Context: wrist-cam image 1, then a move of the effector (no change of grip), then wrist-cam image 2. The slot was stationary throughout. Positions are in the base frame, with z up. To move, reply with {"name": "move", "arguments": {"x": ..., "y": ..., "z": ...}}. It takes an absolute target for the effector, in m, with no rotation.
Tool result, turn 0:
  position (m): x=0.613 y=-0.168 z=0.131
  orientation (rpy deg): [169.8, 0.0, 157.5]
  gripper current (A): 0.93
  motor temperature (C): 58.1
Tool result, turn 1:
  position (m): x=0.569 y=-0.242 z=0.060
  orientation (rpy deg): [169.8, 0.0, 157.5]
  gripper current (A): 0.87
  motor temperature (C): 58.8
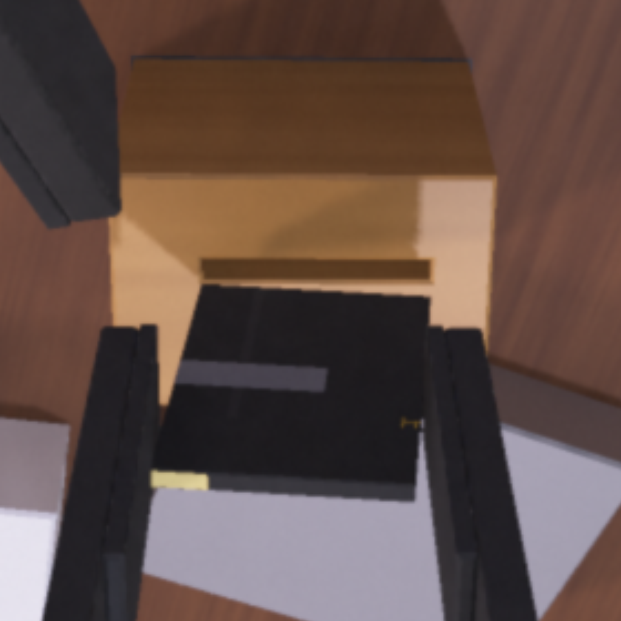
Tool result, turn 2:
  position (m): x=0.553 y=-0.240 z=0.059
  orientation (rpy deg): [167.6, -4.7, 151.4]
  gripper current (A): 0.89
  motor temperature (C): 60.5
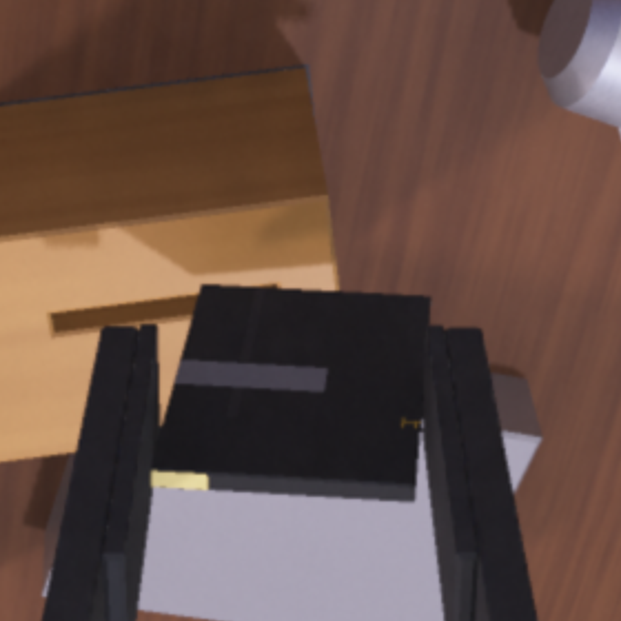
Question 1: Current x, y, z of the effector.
x=0.553 y=-0.240 z=0.059

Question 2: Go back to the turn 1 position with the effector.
{"name": "move", "arguments": {"x": 0.569, "y": -0.242, "z": 0.060}}
